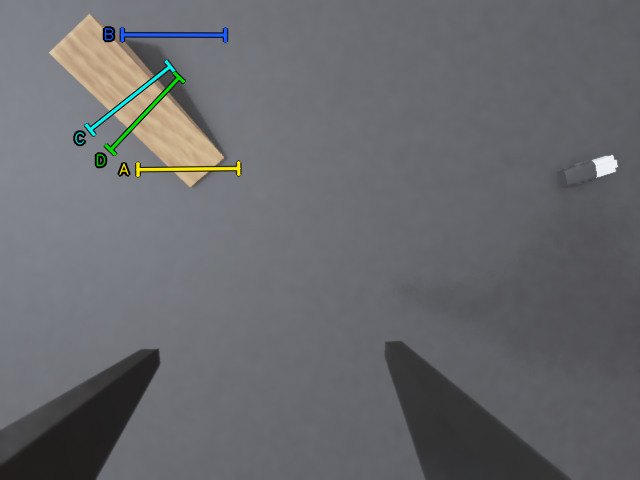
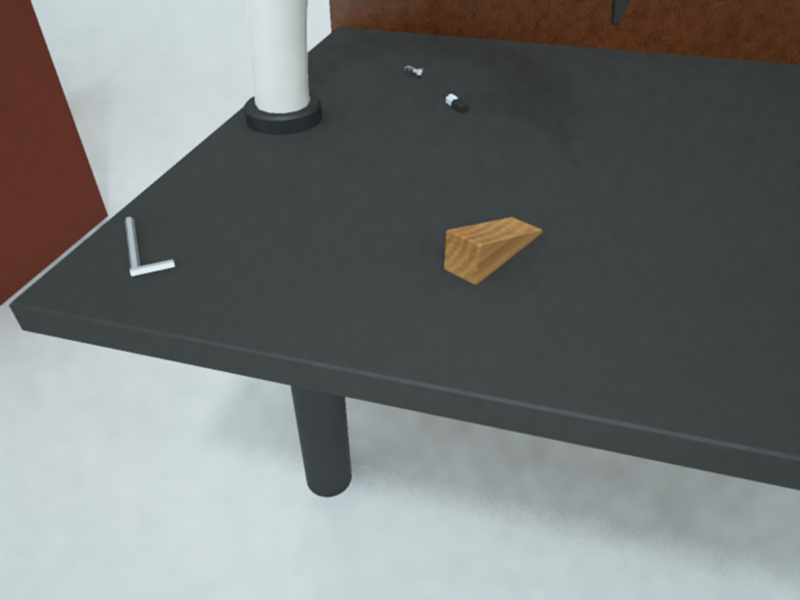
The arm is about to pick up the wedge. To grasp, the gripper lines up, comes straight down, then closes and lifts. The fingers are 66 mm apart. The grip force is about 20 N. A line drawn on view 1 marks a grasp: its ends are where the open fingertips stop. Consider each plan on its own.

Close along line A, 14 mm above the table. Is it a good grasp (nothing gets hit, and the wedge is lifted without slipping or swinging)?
No.

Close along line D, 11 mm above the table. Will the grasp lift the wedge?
Yes.

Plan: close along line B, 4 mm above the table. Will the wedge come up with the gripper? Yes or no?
No
